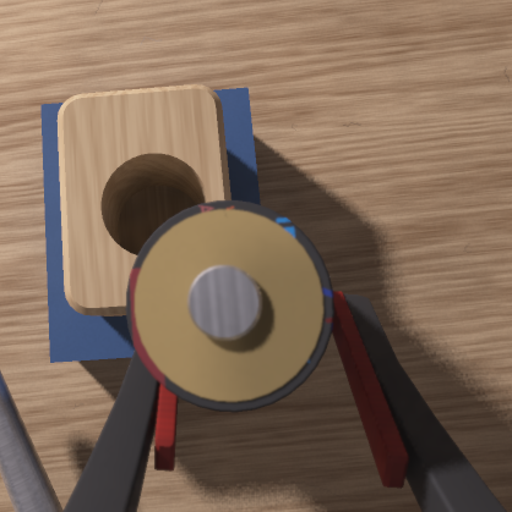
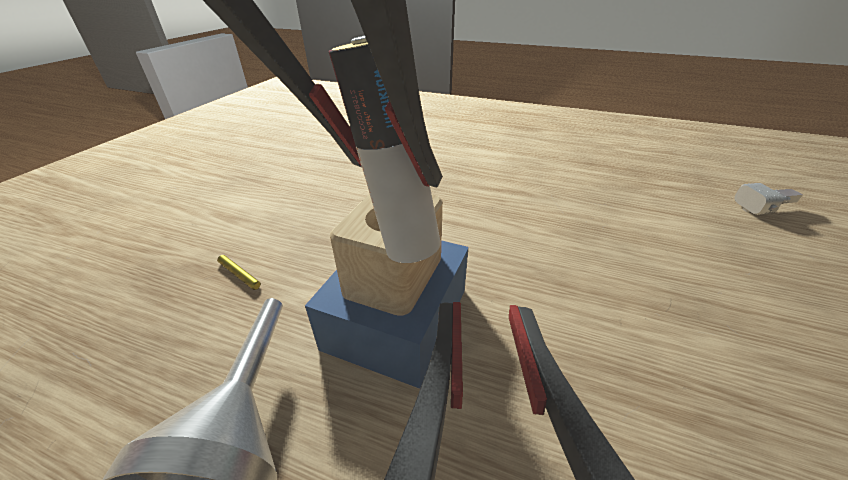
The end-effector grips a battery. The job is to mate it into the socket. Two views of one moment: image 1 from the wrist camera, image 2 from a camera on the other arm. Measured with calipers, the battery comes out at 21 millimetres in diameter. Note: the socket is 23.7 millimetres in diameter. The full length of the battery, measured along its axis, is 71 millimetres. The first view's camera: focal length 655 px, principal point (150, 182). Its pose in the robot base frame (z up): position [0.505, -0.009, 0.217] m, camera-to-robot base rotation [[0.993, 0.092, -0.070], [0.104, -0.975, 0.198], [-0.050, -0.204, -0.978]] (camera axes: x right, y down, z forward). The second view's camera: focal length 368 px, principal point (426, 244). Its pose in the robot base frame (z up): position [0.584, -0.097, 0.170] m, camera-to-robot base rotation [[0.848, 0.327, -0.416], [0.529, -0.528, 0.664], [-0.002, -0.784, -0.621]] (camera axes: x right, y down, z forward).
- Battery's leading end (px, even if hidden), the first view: (272, 311)
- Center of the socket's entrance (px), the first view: (154, 204)
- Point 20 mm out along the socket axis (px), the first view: (149, 187)
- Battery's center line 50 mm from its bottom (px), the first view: (246, 306)
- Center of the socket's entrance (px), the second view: (391, 217)
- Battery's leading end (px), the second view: (413, 247)
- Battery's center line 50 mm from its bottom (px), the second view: (382, 114)
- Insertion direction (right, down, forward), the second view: [0.00, 0.78, 0.62]
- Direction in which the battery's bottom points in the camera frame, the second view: [0.18, 0.82, 0.54]
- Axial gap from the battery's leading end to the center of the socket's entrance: 7.7 mm
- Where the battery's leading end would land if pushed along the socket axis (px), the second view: (414, 262)
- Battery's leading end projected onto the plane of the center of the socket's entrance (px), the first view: (268, 312)

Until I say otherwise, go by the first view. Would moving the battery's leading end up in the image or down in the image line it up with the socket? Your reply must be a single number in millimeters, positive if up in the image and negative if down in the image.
23.4

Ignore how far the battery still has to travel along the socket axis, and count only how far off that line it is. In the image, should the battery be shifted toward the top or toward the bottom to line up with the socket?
Toward the top

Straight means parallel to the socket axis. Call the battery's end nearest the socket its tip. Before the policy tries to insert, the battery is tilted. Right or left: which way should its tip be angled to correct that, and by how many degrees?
Left, 11 degrees

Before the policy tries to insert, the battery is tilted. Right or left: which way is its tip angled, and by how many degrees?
Right, 11 degrees

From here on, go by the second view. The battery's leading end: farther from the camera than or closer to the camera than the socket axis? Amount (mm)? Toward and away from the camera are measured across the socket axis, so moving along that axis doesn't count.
Closer, 32.5 mm

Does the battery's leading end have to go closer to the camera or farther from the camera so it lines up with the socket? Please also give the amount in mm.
Farther, 32.5 mm
